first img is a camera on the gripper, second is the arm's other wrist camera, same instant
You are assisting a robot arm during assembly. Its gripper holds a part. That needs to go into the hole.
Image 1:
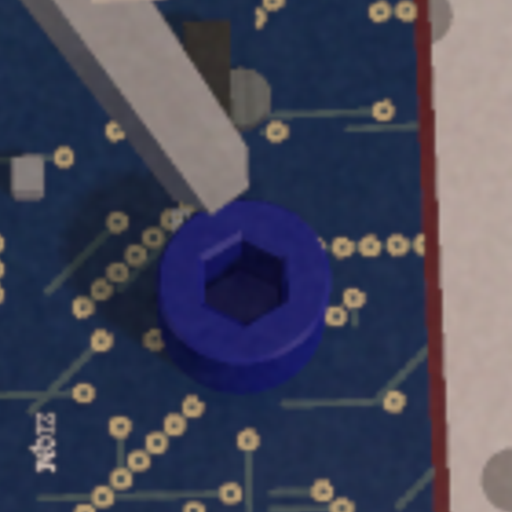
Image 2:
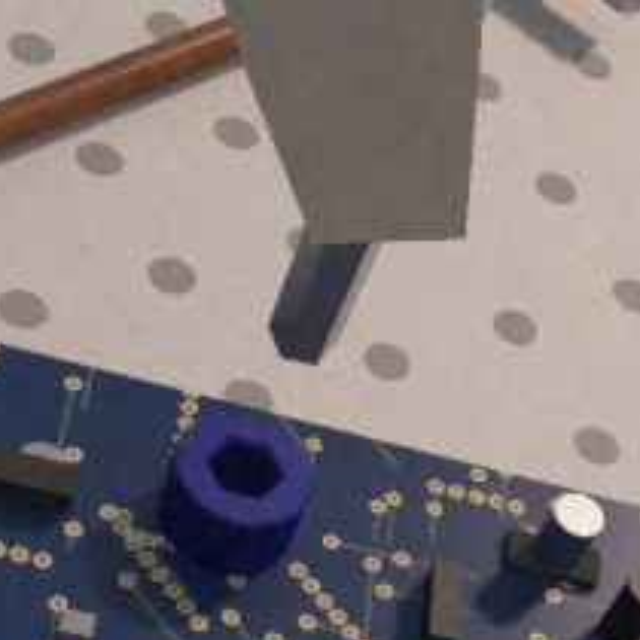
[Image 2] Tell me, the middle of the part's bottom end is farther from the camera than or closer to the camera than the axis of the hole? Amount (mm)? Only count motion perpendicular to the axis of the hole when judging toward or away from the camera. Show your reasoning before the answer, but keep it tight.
Image 2: tip at (302, 335), hole at (244, 467)
Image 1: tip at (211, 175), hole at (242, 278)
Let g be the gap along the axis, d the offset away from image 2's camera, and s the offset to the right in image 2
s ≈ 0.8 mm
In image 2 it looks 12.8 mm out along the axis: 0.65 g + 0.76 d = 12.8
In image 1 it looks -2.8 mm across the axis (right is positive): 1.0 d - 0.08 s = -2.8
Solving: g = 22.9 mm, d = -2.7 mm
Answer: 2.7 mm closer
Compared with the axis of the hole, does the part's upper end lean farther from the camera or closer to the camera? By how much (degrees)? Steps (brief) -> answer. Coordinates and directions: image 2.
Tip at (302, 335)
10 mm back along its center line: (323, 284)
If it were straight, that would be at (331, 258)
The difference has a component of 23.4 px closer to the camera
At about 8.21 px/mm, that's 23.4 / 8.21 = 2.9 mm
Its upper end leans asin(2.9 / 10) = 17° that way, so its tip points farther from the camera
Answer: 17 deg closer
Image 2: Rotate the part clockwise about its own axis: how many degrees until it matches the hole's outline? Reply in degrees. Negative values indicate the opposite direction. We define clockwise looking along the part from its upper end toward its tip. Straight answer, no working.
+1
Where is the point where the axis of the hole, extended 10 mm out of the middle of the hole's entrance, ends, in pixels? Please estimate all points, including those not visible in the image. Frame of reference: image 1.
(245, 234)
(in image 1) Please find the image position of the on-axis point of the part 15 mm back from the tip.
(149, 88)
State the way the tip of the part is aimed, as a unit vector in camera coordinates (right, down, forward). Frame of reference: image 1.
[0.39, 0.20, 0.90]
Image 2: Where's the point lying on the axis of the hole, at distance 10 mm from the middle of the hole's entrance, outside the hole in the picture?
(268, 403)
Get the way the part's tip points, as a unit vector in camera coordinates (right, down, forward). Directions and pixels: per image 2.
[-0.20, 0.24, 0.95]
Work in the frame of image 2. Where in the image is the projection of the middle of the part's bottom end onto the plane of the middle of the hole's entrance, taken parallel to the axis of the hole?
(244, 489)
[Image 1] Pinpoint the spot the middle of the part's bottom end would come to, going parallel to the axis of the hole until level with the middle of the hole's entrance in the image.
(209, 283)
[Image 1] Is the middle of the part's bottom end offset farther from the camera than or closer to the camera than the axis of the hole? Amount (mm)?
0.5 mm closer
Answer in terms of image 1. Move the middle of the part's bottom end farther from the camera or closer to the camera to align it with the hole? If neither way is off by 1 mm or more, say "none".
none
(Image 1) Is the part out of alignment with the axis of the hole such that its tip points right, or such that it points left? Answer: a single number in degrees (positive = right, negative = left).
+17
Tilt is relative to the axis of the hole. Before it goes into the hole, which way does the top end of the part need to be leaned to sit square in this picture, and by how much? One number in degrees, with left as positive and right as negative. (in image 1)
-17°
